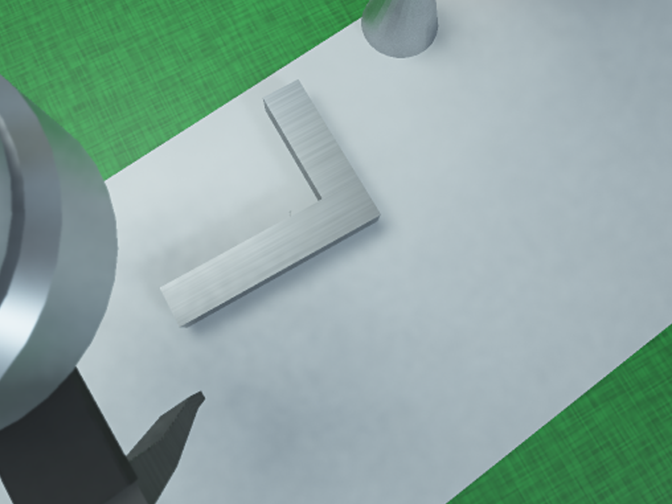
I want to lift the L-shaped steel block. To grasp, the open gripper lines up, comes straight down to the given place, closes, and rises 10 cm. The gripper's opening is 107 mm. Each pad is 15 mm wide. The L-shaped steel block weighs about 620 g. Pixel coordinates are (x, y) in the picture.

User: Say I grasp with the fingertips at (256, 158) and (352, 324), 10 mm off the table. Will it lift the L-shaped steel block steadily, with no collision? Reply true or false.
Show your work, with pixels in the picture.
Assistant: Way in: clear.
The fingers overlap it by 8 mm from their tips.
Width at the pads: 23 mm
Once gripped, the pads press on it head-on.
Weight: about 620 g
Center of mass: (286, 212), 16 mm horizontally from the middle of where it's gripped
The pads can hold that.
Answer: true
